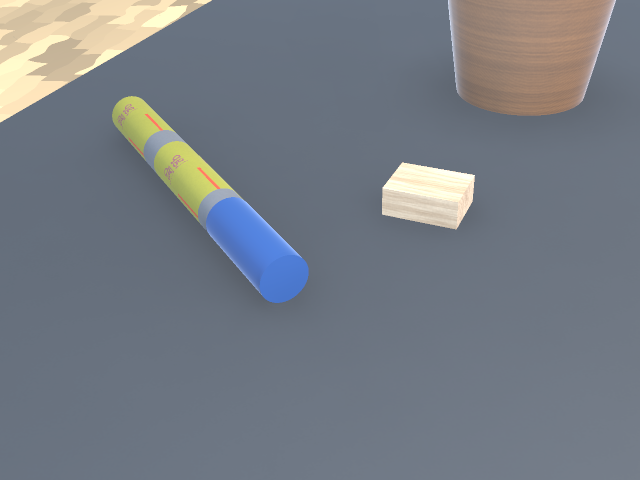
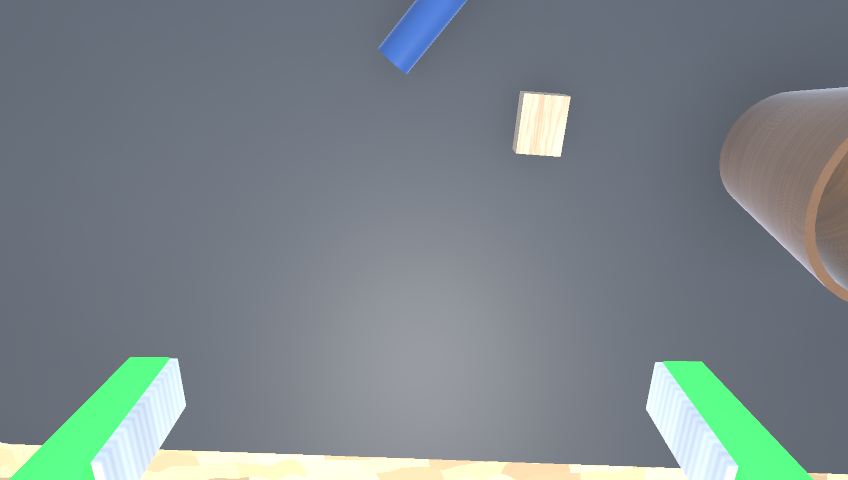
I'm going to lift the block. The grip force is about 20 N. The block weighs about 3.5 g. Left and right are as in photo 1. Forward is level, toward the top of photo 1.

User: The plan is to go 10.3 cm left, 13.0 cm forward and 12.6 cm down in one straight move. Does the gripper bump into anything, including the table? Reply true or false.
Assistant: false
